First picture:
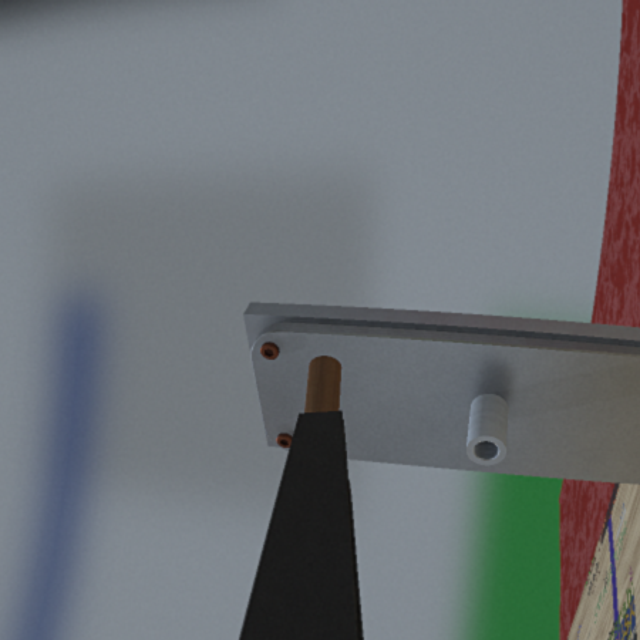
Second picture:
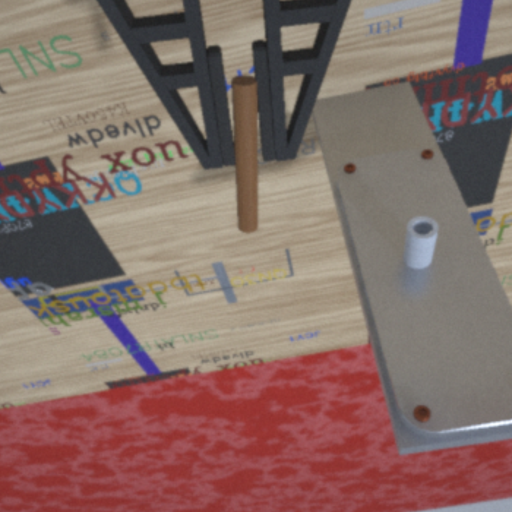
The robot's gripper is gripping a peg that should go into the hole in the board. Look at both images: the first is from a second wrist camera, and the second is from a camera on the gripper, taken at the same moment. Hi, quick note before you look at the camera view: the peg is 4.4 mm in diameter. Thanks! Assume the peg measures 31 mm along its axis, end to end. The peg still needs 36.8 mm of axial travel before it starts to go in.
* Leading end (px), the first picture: (325, 367)
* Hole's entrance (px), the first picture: (486, 451)
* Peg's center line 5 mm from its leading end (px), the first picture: (323, 395)
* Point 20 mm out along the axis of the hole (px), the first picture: (479, 521)
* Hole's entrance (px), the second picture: (422, 227)
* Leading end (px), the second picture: (248, 226)
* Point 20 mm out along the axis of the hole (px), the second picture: (431, 175)
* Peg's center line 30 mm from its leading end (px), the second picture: (244, 86)
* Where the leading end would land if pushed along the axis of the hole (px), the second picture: (270, 318)
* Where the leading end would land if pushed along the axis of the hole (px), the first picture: (372, 243)
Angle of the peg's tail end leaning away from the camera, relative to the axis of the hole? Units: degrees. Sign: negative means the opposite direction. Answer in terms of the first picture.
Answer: 8
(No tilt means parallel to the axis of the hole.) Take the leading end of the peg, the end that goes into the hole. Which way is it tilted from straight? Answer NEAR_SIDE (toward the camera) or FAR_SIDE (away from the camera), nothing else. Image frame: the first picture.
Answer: NEAR_SIDE
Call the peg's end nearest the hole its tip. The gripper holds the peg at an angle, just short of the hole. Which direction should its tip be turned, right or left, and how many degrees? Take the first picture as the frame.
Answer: Right, 10 degrees
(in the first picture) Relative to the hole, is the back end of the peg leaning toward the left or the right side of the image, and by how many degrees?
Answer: Toward the right side, 10 degrees
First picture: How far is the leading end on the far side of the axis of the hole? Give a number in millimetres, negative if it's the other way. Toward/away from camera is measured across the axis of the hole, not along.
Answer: -44.4
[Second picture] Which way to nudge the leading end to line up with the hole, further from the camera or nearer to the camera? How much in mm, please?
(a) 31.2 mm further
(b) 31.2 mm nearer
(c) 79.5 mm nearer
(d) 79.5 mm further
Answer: a
